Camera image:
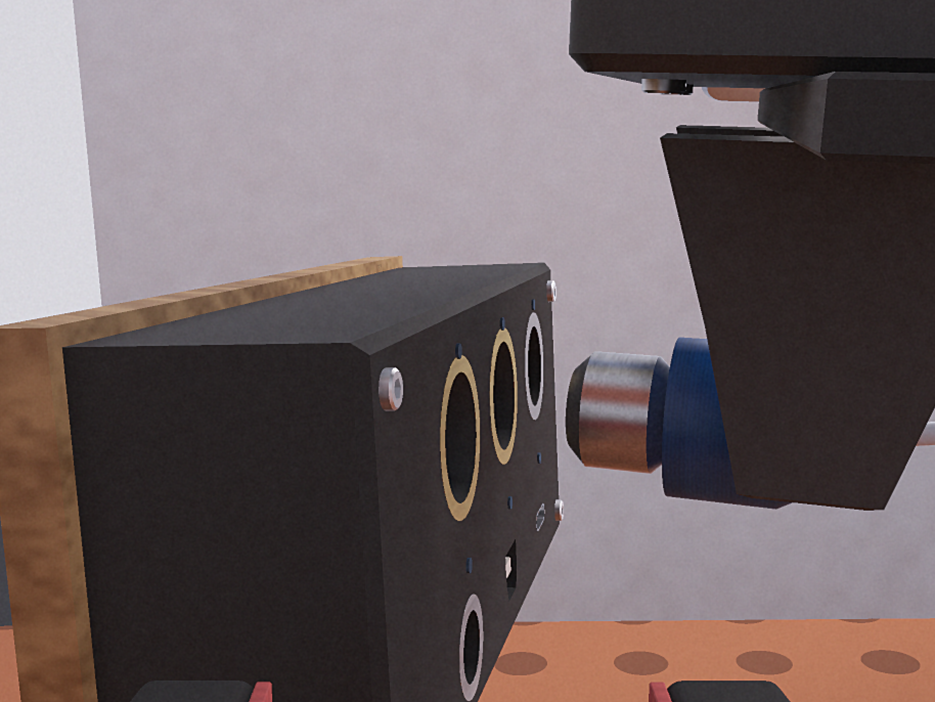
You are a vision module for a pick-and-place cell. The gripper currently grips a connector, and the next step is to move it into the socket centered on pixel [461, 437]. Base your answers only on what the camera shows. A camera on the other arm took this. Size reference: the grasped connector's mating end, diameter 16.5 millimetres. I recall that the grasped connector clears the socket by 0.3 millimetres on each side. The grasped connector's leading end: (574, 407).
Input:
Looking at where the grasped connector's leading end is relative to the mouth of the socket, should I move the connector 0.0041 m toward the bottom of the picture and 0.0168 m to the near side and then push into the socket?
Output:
No. Tilt the connector's back end 5° toward the top of the picture and 4° to the far side, pivoting on its tip. Then make that move, and guide it straight in.

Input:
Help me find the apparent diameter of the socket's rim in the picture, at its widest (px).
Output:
131

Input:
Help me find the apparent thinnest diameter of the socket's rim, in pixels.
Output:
31

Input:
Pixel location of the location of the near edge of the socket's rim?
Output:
(444, 438)

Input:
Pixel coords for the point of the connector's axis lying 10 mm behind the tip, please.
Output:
(644, 413)

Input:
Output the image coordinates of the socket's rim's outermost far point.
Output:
(476, 436)

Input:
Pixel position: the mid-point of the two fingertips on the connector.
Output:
(798, 459)

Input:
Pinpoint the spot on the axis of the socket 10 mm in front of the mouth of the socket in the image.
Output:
(537, 437)

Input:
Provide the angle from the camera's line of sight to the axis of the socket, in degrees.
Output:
76

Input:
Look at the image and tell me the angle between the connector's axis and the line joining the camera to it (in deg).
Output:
78

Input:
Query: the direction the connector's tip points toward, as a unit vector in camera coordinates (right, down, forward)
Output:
[-0.95, -0.07, 0.32]

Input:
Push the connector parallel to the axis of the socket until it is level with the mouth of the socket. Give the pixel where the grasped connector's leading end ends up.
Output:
(489, 407)

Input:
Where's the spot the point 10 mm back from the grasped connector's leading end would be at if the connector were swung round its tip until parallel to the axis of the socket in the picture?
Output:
(645, 407)
